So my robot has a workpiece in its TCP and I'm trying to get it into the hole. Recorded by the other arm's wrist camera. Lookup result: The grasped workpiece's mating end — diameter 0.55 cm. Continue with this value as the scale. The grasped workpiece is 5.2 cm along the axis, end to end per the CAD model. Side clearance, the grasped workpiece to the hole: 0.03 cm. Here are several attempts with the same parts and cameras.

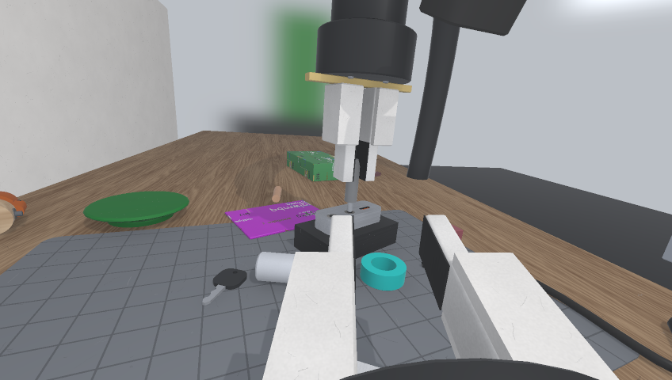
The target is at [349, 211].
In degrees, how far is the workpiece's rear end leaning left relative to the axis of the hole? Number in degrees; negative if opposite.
0
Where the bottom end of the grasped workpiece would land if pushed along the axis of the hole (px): [349, 211]
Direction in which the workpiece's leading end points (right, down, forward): [-0.07, 0.96, 0.27]
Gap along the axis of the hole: 0.5 mm

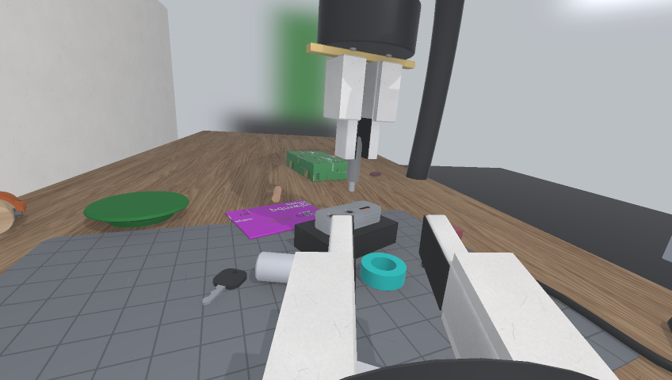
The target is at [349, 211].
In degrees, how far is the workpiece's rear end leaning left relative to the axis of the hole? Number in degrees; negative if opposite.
0
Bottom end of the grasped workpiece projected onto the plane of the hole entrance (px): [349, 211]
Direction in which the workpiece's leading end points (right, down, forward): [-0.07, 0.96, 0.27]
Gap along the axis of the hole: 21.1 mm

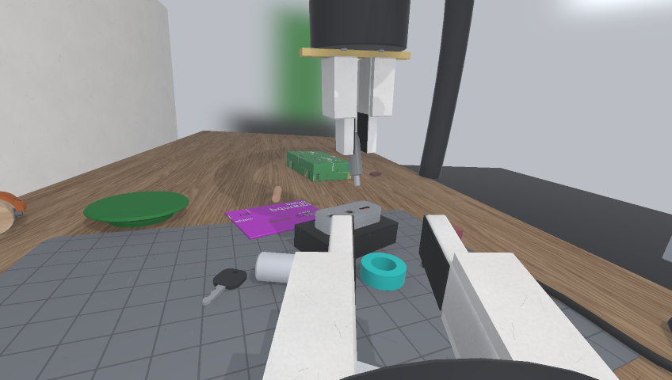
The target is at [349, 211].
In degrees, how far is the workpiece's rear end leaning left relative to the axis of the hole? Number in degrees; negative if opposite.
+10
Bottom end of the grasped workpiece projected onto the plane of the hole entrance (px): [355, 211]
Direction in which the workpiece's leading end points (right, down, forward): [0.09, 1.00, -0.03]
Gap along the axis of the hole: 26.0 mm

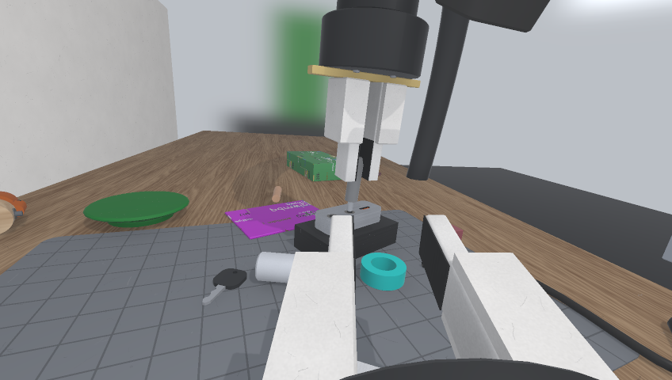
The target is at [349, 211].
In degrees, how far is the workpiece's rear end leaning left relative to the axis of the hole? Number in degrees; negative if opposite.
-4
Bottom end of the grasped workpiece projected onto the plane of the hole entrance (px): [348, 215]
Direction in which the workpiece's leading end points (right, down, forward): [-0.13, 0.94, 0.31]
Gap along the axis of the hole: 4.3 mm

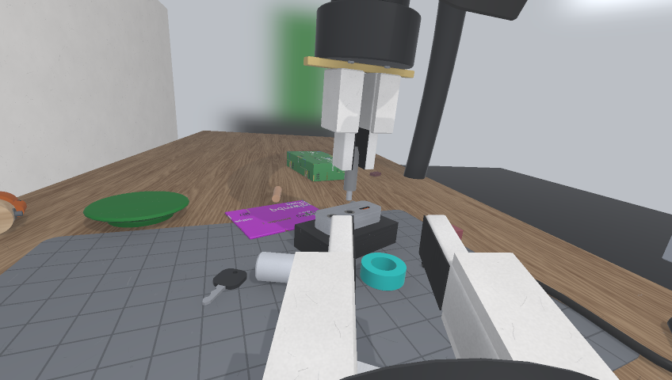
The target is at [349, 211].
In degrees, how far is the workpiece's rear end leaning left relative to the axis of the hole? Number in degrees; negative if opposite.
0
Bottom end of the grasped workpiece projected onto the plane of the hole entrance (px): [347, 211]
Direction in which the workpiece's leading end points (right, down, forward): [-0.07, 0.96, 0.28]
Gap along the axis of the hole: 12.0 mm

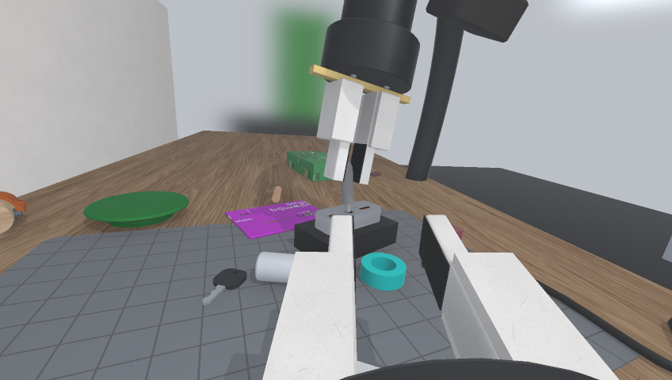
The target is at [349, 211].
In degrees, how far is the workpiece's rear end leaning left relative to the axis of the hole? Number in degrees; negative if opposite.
+7
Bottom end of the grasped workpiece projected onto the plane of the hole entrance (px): [348, 212]
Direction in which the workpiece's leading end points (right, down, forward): [0.06, 0.90, 0.43]
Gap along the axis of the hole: 0.6 mm

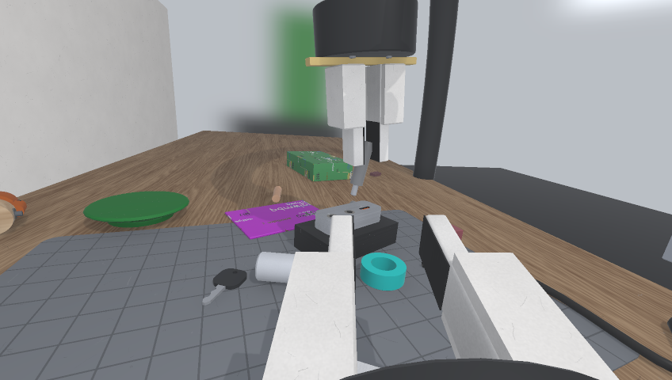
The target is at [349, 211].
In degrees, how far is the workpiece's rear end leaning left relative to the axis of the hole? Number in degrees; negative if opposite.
-10
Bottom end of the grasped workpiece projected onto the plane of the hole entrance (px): [351, 213]
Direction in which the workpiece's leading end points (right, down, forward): [-0.25, 0.95, 0.16]
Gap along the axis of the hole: 18.4 mm

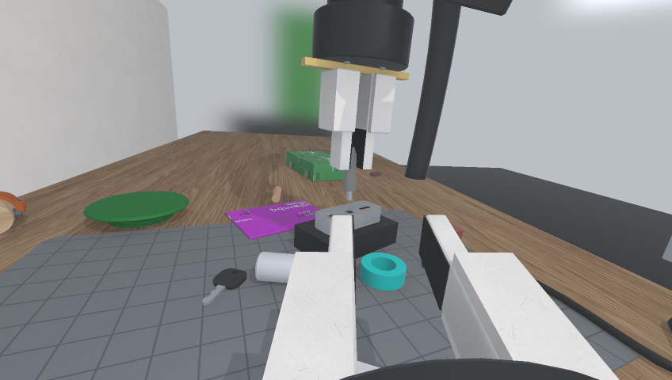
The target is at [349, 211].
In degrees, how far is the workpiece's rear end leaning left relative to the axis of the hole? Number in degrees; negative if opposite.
+4
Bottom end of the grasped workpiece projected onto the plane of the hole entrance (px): [348, 211]
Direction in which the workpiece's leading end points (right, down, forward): [0.00, 0.95, 0.31]
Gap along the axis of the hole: 11.3 mm
